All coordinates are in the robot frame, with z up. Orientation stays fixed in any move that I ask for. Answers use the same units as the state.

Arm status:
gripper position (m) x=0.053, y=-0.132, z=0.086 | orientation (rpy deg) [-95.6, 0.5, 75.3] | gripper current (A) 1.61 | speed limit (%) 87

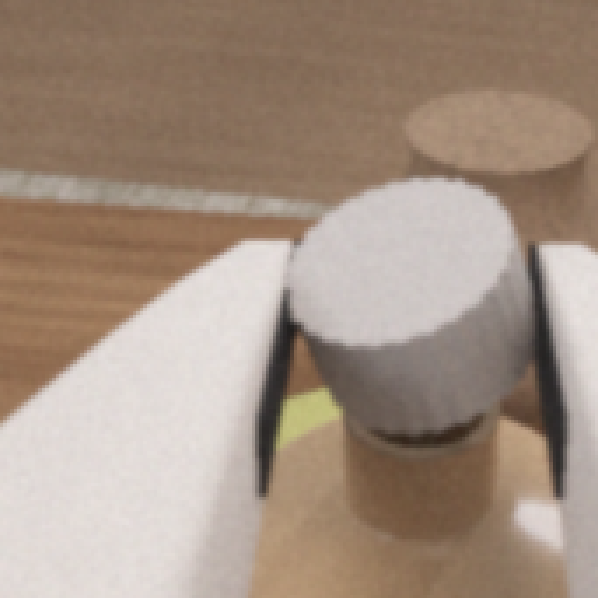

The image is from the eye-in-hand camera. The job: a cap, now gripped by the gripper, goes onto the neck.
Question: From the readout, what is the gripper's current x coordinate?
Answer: 0.053
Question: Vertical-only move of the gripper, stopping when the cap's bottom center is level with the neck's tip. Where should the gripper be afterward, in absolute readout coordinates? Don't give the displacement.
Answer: x=0.053, y=-0.132, z=0.076
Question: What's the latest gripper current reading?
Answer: 1.61 A
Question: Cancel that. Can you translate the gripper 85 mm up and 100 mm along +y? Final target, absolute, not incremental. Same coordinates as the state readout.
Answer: x=0.053, y=-0.032, z=0.171
